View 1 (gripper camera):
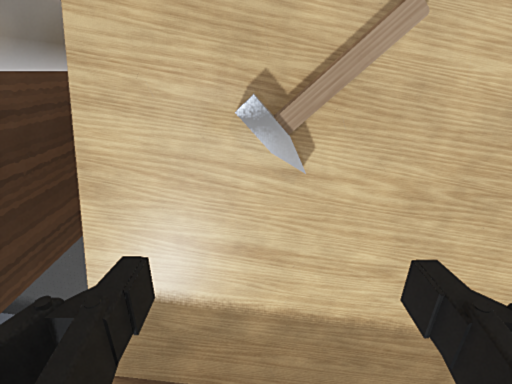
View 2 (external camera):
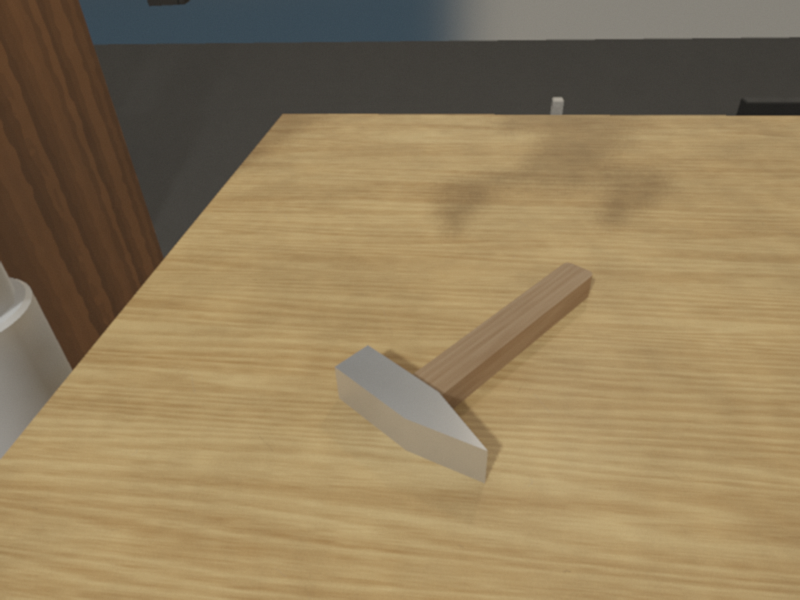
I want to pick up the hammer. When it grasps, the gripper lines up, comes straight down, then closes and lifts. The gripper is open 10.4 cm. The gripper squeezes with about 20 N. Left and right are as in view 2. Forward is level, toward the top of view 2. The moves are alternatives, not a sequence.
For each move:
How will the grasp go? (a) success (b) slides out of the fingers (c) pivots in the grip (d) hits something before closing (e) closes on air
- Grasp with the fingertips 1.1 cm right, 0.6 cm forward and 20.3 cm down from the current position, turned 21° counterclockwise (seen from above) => a
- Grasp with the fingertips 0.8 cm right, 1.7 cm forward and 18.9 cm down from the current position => e
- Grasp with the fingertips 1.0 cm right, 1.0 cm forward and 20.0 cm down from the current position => a
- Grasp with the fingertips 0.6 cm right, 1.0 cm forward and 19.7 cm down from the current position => a
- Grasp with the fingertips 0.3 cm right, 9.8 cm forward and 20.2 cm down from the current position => d
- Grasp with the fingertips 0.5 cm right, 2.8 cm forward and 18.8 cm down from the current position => e
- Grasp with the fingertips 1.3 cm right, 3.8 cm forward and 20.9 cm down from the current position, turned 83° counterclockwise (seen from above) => a
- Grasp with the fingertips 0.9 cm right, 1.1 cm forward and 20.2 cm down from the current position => a
